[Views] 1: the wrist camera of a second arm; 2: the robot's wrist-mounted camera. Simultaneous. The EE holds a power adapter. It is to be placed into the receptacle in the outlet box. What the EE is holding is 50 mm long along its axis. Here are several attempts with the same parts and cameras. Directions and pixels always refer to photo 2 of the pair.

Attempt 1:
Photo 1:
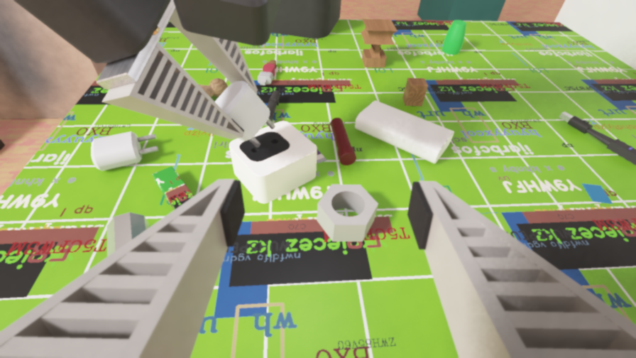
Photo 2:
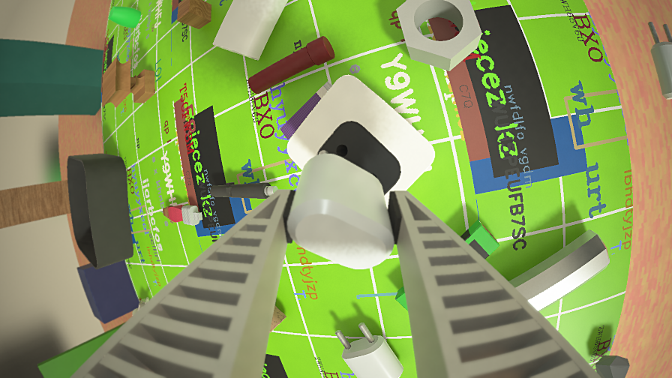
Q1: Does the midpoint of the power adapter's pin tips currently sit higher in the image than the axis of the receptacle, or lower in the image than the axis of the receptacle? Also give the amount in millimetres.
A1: Higher, 0.8 mm
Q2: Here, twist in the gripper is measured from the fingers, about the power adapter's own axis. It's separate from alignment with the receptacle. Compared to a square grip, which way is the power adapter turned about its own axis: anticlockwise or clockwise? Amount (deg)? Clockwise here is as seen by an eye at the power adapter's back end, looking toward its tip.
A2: Clockwise, 31 degrees
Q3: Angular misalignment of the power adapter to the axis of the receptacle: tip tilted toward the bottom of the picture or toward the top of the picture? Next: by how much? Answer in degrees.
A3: Up, 26 degrees
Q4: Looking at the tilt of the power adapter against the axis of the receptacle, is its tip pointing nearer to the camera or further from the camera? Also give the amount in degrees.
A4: Further, 16 degrees
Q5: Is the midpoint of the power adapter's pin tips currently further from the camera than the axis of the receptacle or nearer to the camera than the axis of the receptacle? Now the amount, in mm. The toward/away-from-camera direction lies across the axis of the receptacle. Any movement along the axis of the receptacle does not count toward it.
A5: Further, 4.3 mm
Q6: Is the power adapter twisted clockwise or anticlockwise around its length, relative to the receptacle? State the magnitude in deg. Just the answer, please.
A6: Anticlockwise, 7 degrees
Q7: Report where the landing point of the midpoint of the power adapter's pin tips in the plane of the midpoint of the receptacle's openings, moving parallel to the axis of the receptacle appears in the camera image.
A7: (347, 164)
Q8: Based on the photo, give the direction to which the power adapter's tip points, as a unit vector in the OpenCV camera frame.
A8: [0.03, -0.52, 0.85]

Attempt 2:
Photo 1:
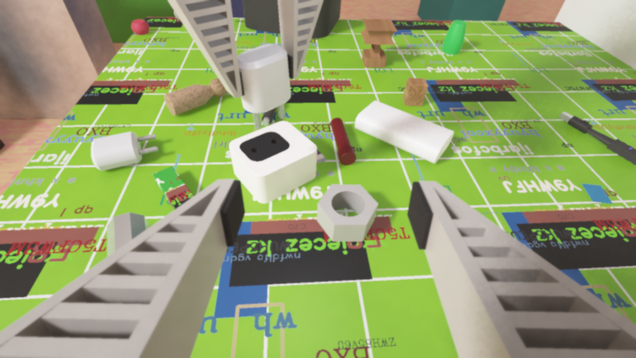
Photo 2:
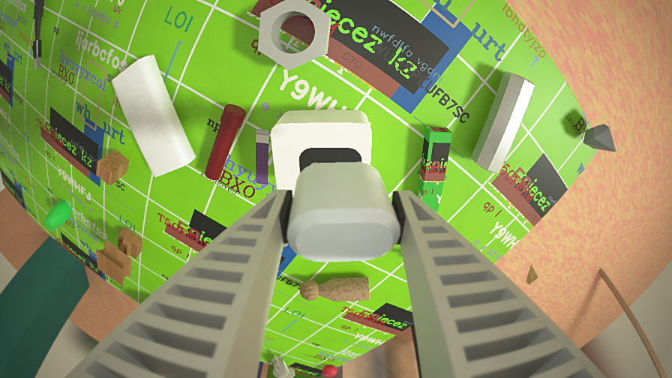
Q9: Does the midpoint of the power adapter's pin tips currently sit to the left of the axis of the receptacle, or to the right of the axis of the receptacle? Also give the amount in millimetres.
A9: Right, 3.2 mm
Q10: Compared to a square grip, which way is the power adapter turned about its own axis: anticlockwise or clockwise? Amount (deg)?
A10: 0 degrees
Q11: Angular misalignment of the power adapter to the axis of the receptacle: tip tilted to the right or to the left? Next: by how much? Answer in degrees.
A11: Left, 4 degrees
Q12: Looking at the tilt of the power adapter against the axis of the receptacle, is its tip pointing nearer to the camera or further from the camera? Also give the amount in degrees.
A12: 0 degrees
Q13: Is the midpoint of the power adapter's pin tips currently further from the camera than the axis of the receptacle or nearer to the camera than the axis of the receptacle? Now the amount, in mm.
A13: Nearer, 21.2 mm
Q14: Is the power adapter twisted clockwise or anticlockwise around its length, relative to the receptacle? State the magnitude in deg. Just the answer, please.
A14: 0 degrees
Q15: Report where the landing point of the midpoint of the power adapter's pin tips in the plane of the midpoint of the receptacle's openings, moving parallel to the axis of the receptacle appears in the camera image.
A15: (338, 137)
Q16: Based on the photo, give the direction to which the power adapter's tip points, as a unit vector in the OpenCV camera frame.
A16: [-0.04, -0.51, 0.86]

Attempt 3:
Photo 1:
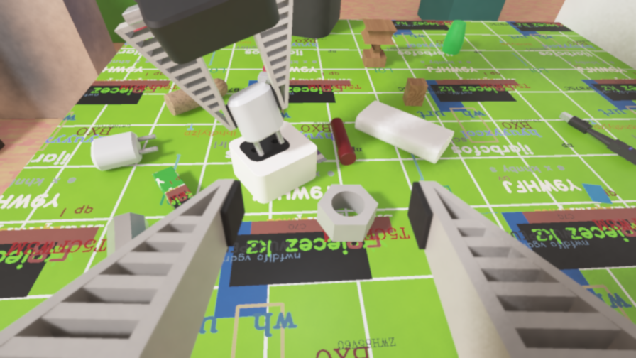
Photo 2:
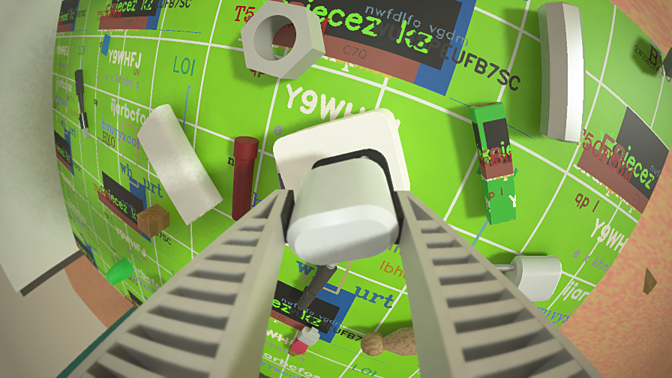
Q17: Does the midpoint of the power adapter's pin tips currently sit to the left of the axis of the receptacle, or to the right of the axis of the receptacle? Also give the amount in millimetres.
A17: Left, 3.2 mm
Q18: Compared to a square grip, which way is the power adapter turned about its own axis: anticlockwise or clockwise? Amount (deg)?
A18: Anticlockwise, 15 degrees
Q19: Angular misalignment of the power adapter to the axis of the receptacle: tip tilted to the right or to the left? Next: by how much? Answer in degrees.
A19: Left, 14 degrees
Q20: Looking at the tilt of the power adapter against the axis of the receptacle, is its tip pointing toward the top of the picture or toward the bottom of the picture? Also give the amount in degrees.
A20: Up, 10 degrees
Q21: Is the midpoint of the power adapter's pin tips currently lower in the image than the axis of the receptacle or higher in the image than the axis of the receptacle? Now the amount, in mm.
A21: Higher, 10.3 mm
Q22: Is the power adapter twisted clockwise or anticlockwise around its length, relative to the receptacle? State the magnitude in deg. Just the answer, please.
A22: Clockwise, 3 degrees
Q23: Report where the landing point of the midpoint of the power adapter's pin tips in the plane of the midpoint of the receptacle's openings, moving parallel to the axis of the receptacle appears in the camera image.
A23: (345, 162)
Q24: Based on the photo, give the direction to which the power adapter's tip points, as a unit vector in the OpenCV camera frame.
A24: [0.03, -0.52, 0.85]

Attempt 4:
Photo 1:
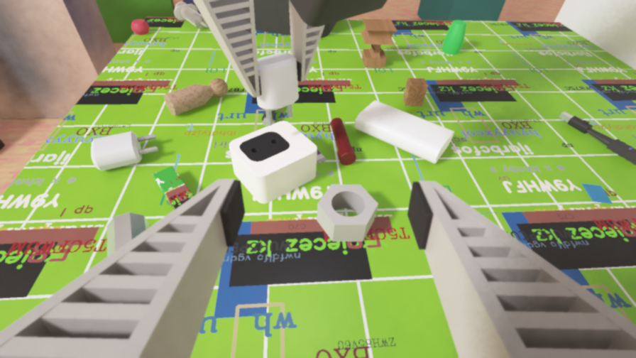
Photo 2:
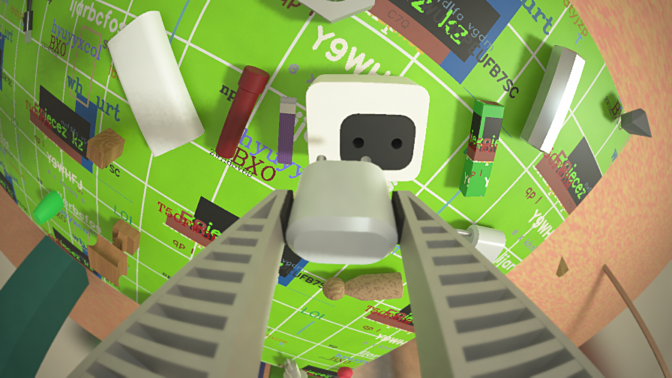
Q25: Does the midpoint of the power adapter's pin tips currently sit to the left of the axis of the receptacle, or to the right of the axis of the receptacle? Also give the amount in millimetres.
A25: Left, 16.5 mm
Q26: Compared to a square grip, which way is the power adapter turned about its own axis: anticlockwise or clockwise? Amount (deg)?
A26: Clockwise, 1 degree
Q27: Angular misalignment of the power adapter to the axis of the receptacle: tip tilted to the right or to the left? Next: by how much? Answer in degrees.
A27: Right, 2 degrees
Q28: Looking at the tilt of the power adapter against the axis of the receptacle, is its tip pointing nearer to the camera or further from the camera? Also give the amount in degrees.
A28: Nearer, 5 degrees
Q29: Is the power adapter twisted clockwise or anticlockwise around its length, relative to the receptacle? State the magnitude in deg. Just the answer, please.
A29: Clockwise, 1 degree
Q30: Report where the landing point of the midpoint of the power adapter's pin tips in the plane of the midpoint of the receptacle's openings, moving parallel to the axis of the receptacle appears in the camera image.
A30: (343, 144)
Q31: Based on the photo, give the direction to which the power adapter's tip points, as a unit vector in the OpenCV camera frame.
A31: [0.04, -0.60, 0.80]
